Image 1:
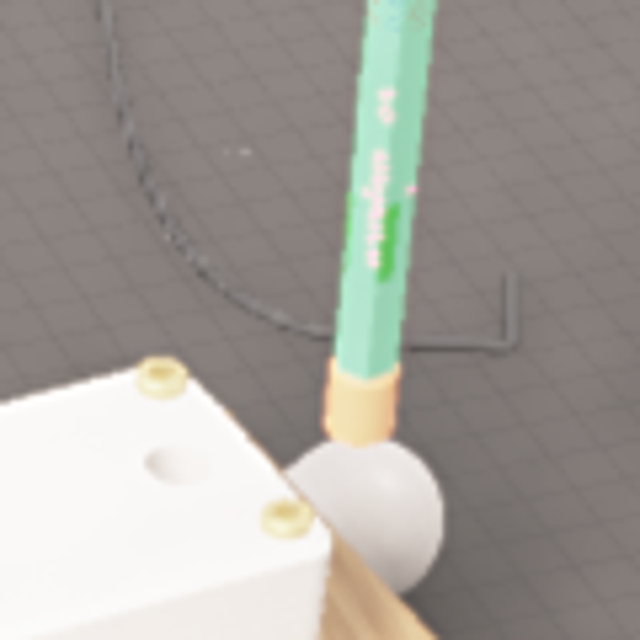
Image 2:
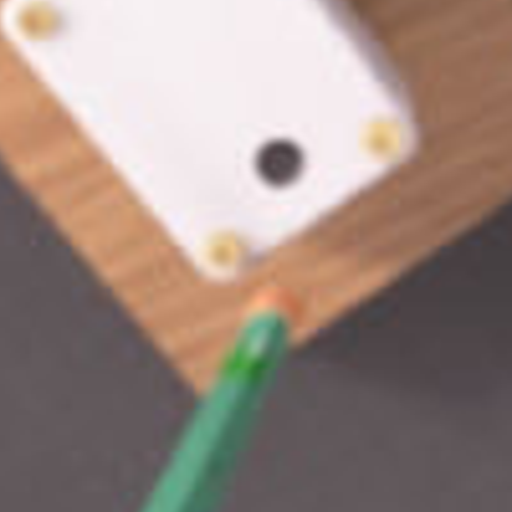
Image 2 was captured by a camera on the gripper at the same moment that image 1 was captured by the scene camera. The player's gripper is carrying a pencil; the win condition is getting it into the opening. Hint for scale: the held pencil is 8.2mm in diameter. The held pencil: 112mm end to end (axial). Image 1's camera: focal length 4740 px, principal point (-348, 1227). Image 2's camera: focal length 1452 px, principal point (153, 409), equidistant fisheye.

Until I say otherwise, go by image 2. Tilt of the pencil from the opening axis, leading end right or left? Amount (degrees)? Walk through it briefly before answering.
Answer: Leading end at (279, 308)
50 mm back along its center line: (217, 436)
If it were straight, that would be at (266, 449)
The difference has a component of 50.4 px left
At about 7.81 px/mm, that's 50.4 / 7.81 = 6.5 mm
Its rear end leans asin(6.5 / 50) = 7° that way, so its leading end points right
Answer: Right, 7°
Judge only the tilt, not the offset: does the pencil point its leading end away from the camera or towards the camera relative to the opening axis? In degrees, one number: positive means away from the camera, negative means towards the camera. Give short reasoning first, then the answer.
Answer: If it were straight, the pencil would be seen about 21° from end-on
It's seen about 21° from end-on
Its rear end leans 21 - 21 = 0°
Answer: 0
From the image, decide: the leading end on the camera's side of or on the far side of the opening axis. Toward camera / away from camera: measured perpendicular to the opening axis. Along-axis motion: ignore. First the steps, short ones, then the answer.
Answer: Image 2: leading end at (279, 308), opening at (280, 163)
Image 1: leading end at (359, 430), opening at (178, 464)
Let g be the gap along the axis, d the offset away from image 2's camera, and s the offset to the right in image 2
s ≈ 2.2 mm
In image 2 it looks 22.9 mm out along the axis: 0.27 g + 0.96 d - 0.02 s = 22.9
In image 1 it looks 6.3 mm out along the axis: 0.81 g - 0.1 d + 0.58 s = 6.3
Solving: g = 8.8 mm, d = 21.4 mm
Answer: Far side
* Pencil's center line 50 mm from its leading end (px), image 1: (390, 104)
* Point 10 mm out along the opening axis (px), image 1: (186, 398)
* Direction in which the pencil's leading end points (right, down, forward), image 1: [0.04, 0.61, 0.79]
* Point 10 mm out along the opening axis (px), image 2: (278, 180)
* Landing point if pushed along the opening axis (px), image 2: (281, 289)
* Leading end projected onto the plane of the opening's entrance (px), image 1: (350, 488)
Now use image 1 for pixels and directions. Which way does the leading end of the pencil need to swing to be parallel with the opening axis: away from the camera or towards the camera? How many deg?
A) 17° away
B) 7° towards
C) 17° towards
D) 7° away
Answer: B
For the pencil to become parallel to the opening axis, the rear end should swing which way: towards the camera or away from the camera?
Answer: Away
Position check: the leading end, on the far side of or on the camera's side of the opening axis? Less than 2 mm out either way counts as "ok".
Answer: ok
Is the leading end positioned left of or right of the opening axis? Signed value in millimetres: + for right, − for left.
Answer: +21.5
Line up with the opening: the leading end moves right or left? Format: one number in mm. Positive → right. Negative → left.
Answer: -21.5
